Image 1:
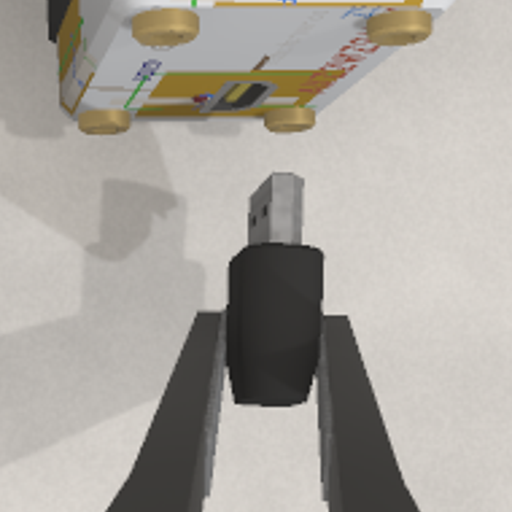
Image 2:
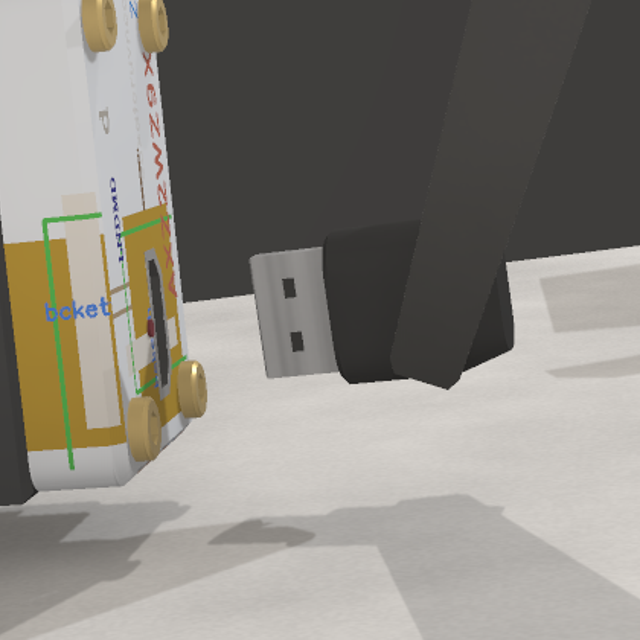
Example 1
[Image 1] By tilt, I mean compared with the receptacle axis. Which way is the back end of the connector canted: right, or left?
It's canted left.
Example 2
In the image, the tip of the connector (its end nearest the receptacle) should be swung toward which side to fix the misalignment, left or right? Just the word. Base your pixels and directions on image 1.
left
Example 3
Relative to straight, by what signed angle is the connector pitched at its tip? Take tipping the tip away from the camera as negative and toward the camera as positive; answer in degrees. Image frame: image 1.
-3.4°
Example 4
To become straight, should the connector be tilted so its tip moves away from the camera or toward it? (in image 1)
It should be tilted so its tip moves toward the camera.
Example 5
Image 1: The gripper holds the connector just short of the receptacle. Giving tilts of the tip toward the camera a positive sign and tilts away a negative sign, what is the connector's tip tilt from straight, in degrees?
-3.4°
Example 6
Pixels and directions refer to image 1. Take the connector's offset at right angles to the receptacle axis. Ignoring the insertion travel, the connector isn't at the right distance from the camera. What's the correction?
Bring it closer to the camera.
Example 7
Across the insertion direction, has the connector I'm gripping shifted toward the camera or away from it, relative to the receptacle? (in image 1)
It has shifted away from the camera.
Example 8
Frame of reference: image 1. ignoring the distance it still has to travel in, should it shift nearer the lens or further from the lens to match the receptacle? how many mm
nearer the lens, 1.8 mm
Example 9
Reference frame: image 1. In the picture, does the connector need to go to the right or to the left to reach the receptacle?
It needs to go to the left.
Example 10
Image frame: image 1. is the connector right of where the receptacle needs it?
yes
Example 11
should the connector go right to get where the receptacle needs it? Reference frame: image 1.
no
